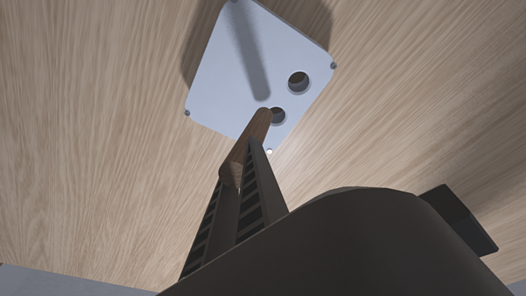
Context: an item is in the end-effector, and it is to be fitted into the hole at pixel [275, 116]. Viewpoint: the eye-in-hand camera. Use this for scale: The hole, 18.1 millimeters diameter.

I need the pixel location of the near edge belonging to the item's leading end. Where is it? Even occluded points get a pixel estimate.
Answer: (263, 106)
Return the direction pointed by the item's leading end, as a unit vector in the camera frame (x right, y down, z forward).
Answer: [0.16, -0.46, 0.88]
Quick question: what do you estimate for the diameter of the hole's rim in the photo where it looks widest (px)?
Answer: 20
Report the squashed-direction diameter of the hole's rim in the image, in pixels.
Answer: 17
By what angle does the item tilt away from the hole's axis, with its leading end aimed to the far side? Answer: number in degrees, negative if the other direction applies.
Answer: 11
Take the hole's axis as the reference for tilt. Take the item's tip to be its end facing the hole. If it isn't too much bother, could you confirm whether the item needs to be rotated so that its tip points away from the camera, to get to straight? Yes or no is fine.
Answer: No
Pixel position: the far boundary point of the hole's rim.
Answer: (276, 124)
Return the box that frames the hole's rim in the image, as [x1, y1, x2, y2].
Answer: [265, 107, 285, 124]
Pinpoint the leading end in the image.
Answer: (264, 115)
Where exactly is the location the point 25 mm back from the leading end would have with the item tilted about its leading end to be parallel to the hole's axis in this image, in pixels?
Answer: (264, 132)
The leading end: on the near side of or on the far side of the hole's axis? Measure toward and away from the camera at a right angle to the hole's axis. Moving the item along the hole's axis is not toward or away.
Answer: near side
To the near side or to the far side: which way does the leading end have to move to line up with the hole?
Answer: far side
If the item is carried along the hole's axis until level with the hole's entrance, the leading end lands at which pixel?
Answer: (263, 107)
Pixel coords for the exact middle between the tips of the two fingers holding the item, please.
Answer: (243, 150)
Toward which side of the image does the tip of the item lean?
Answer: Right
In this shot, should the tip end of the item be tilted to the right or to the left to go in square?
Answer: It should be tilted to the left.
